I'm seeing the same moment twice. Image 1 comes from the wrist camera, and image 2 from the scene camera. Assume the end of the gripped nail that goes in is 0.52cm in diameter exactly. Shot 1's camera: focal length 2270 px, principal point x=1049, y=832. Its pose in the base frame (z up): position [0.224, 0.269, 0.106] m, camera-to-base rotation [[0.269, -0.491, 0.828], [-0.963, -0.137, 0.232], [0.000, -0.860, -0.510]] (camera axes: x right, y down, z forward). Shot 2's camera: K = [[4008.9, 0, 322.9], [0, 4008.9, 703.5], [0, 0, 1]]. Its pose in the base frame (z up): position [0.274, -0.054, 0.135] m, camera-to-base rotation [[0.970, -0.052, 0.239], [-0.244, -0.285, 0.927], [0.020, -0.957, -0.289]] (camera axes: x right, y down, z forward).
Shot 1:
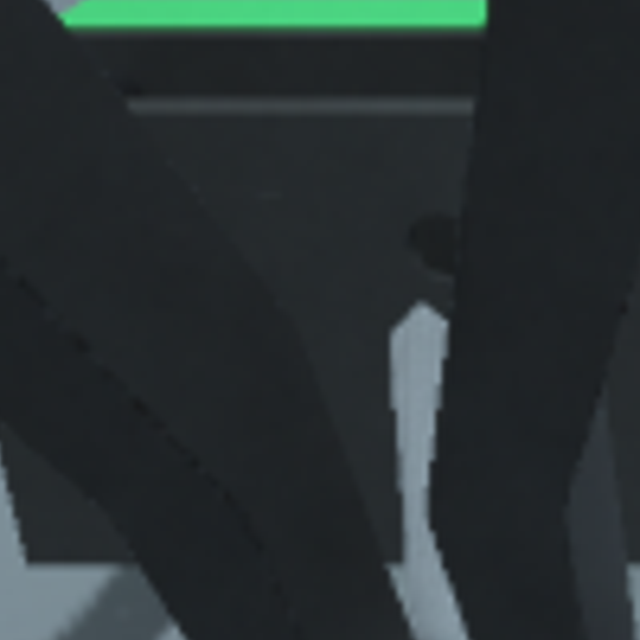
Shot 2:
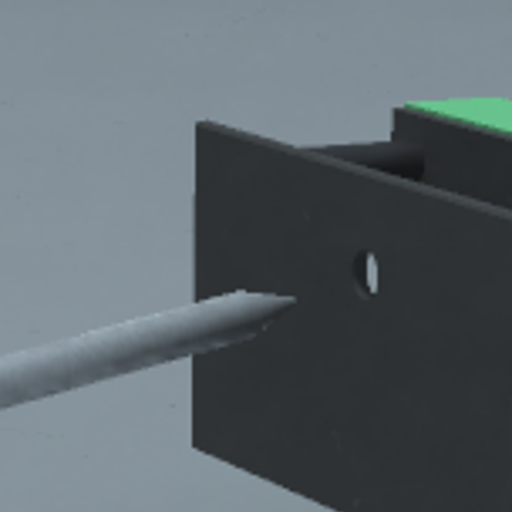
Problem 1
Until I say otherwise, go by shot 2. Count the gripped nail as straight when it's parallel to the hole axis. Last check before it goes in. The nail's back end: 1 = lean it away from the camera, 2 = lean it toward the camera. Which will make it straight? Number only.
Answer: 1

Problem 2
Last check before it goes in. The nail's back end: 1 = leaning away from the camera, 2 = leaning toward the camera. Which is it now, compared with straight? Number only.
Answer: 2

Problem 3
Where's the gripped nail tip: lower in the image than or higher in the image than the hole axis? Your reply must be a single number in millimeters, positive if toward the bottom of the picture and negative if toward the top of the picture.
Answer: 2.2

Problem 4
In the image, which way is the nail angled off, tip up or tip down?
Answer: Tip up
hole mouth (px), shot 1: x=441, y=247
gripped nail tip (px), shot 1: x=421, y=308
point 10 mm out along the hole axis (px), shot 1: x=411, y=284
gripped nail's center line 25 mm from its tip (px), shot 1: x=437, y=444
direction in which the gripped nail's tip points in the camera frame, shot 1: [-0.26, -0.56, 0.79]
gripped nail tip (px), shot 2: x=294, y=301
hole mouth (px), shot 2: x=364, y=274
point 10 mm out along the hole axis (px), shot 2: x=285, y=281
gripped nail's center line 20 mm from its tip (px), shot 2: x=159, y=338
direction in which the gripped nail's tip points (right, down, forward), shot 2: [0.71, -0.26, 0.66]
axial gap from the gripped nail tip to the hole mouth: 8.9 mm
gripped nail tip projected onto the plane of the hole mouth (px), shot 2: x=365, y=294
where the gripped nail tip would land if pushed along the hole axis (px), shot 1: x=447, y=274
